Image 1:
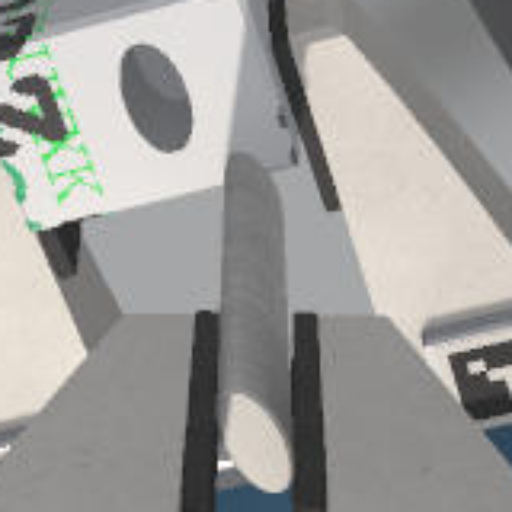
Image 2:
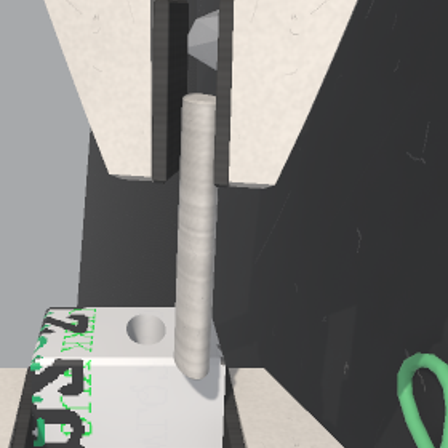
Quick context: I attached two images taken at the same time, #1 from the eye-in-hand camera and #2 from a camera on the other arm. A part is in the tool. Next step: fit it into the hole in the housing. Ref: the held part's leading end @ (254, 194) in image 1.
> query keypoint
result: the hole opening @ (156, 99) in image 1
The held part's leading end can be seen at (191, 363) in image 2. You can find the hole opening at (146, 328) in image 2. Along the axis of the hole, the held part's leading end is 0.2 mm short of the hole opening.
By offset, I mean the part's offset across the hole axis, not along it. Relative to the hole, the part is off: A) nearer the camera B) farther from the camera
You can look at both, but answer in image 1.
B

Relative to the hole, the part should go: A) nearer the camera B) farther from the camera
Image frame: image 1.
A

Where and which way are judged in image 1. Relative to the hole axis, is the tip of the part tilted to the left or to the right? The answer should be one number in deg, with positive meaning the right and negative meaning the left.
-1

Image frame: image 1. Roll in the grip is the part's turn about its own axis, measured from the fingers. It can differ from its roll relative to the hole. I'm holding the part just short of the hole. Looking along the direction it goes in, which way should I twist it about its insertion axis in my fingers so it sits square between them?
Clockwise

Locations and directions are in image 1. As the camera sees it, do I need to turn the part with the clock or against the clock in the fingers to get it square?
with

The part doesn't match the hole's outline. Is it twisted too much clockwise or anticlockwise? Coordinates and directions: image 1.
anticlockwise
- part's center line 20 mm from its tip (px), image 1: (254, 299)
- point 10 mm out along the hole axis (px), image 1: (148, 144)
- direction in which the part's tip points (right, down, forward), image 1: [-0.02, -0.40, 0.92]
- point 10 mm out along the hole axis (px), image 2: (146, 274)
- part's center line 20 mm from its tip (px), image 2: (196, 239)
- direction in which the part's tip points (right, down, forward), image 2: [-0.01, 0.96, 0.27]
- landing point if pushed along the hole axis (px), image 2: (191, 364)
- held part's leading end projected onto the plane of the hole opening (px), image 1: (254, 193)

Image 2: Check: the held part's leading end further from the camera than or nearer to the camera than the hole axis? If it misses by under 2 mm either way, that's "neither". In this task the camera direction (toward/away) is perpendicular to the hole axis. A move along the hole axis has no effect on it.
nearer

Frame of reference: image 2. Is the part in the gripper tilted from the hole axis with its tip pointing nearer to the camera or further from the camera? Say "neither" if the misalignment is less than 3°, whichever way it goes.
neither
